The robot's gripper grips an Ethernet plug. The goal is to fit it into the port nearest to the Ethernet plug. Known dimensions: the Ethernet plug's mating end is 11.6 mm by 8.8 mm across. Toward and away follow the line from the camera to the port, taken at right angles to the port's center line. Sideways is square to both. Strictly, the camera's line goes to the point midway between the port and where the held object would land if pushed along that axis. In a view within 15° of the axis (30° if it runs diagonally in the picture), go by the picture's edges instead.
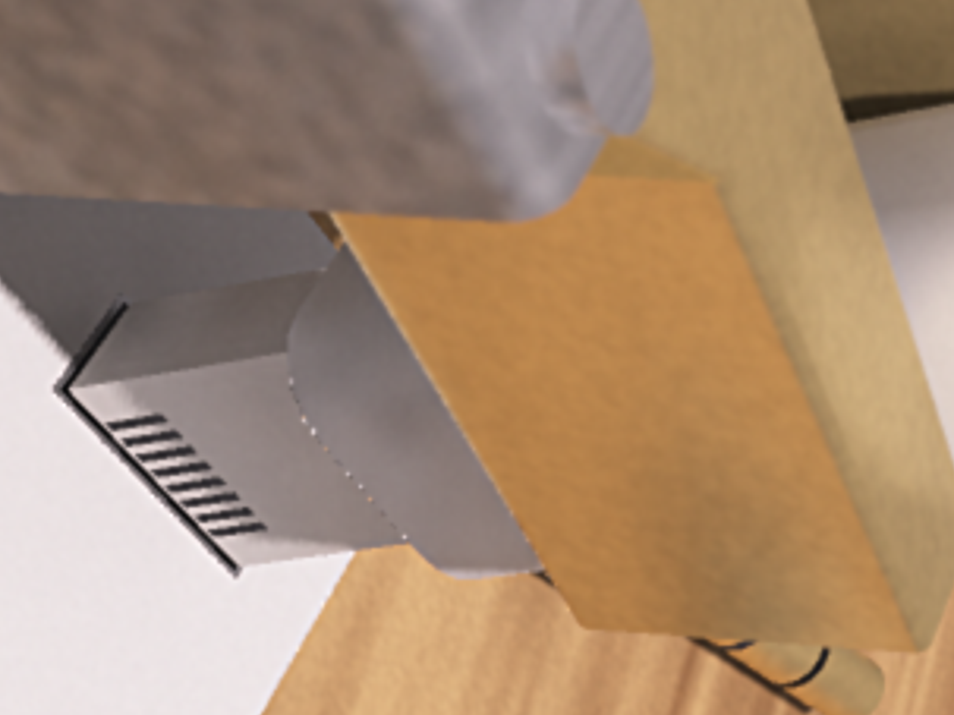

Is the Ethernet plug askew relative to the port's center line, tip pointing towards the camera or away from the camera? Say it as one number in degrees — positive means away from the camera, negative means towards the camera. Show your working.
If it were straight, the Ethernet plug would be seen about 46° from end-on
It's seen about 45° from end-on
Its tail end leans 46 - 45 = 1° towards the camera, so its tip points away from the camera
Final answer: 1
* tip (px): [182, 439]
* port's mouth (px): [180, 439]
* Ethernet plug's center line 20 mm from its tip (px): [504, 387]
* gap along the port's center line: 0.2 mm
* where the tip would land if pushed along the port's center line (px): [180, 439]
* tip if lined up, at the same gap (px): [182, 438]
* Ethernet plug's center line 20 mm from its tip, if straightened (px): [505, 385]
